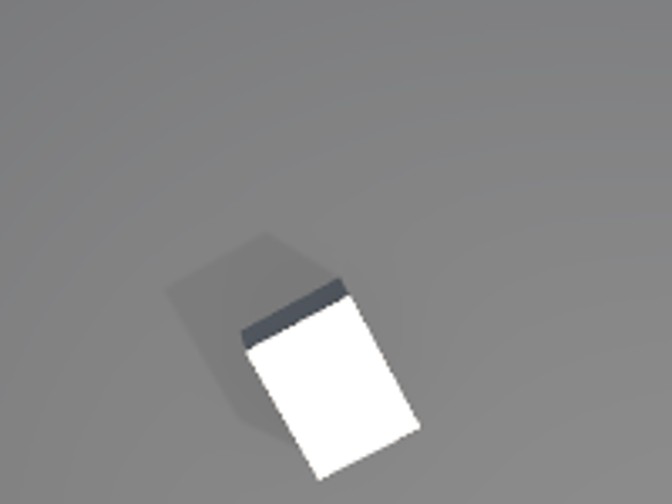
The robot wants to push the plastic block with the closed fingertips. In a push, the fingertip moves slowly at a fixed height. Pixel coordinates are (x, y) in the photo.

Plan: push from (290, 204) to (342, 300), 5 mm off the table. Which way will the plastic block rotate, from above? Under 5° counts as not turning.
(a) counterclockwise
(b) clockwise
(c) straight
b
